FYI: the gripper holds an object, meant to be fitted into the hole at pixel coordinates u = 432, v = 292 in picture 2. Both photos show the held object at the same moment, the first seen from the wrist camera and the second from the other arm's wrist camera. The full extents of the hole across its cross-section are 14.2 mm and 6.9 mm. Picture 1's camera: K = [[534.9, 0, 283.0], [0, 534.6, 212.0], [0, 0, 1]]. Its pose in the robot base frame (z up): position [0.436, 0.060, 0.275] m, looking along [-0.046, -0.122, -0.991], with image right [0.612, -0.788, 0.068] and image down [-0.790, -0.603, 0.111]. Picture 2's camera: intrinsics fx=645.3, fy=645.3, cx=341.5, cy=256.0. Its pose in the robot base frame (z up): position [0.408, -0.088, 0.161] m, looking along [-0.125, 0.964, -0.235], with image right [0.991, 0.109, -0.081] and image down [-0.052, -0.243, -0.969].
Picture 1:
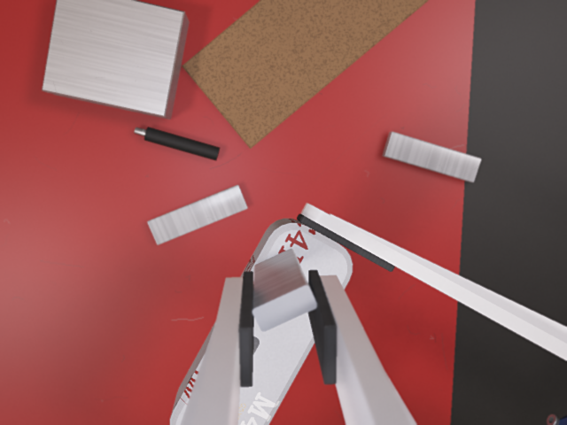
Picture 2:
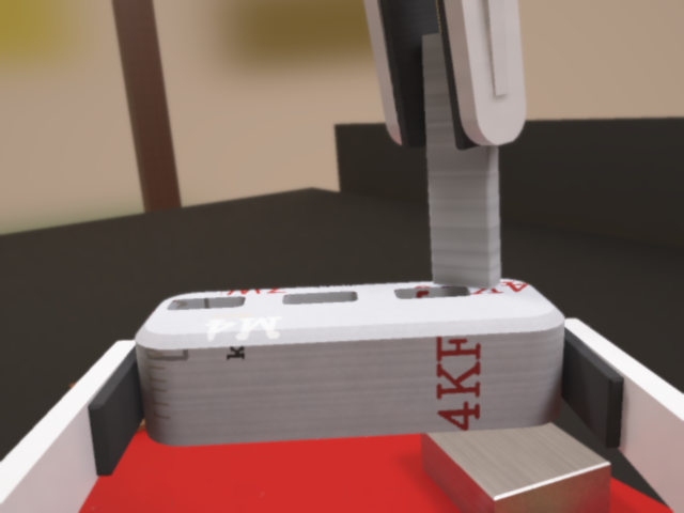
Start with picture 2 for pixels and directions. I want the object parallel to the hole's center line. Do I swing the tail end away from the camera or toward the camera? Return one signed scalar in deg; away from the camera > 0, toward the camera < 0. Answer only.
-1
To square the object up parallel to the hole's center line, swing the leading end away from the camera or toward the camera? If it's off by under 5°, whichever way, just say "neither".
neither
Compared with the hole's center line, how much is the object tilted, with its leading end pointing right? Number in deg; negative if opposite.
2
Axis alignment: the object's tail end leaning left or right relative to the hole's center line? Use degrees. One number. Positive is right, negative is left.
-2
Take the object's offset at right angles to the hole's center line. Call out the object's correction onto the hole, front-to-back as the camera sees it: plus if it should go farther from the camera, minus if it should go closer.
-5 mm
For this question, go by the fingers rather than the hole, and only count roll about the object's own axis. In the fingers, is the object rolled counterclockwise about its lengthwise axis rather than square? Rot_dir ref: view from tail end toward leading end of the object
yes
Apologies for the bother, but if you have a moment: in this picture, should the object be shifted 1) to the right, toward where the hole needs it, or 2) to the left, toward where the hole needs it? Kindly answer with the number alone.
2
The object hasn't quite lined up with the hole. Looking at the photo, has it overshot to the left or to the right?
It has overshot to the right.
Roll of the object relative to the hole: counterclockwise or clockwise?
clockwise
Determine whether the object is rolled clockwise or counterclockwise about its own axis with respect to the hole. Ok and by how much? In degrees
36° clockwise
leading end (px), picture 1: [276, 264]
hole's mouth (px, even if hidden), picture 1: [274, 292]
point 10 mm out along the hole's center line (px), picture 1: [277, 300]
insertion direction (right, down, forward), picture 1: [-0.09, -0.07, 0.99]
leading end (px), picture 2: [466, 283]
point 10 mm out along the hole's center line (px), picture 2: [432, 240]
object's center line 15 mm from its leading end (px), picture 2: [463, 206]
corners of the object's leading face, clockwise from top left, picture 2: [431, 283], [443, 277], [502, 282], [492, 289]
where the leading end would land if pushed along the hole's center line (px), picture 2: [466, 285]
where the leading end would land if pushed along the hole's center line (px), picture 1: [276, 264]
